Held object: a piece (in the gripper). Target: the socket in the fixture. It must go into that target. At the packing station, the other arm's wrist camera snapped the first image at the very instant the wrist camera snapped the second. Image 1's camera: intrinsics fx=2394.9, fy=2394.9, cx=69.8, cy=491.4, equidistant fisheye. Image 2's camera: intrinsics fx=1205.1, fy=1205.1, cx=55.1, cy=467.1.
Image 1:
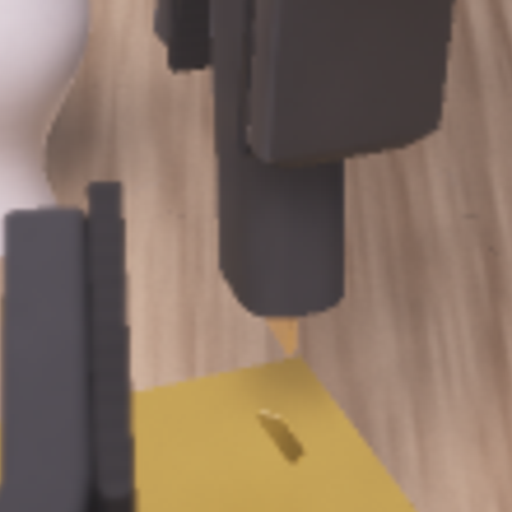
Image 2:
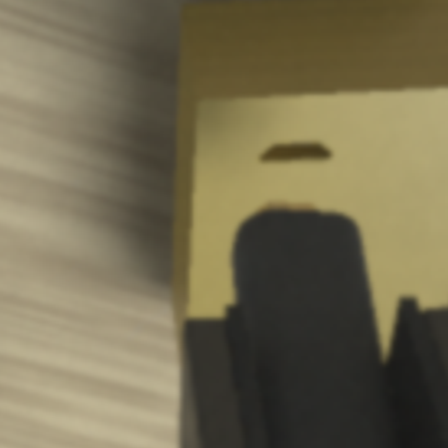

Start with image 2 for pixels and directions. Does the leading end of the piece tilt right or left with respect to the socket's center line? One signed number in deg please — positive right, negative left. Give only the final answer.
4
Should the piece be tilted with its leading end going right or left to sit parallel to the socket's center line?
left
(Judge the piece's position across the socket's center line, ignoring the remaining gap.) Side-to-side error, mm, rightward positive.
-2.1 mm
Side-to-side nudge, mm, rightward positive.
2.1 mm
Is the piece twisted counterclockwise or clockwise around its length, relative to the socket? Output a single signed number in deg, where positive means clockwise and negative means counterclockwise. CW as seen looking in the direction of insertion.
5
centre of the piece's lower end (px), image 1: [282, 336]
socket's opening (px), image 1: [283, 435]
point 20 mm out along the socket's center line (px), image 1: [299, 266]
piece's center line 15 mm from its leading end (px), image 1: [280, 202]
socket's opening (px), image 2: [295, 152]
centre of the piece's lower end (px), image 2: [289, 206]
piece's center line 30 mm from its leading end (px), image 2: [317, 416]
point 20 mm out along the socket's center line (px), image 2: [324, 261]
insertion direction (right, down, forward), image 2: [-0.01, -0.74, 0.68]
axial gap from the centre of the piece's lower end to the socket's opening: 10.5 mm
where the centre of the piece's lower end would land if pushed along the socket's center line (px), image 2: [276, 152]
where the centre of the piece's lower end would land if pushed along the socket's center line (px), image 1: [275, 422]
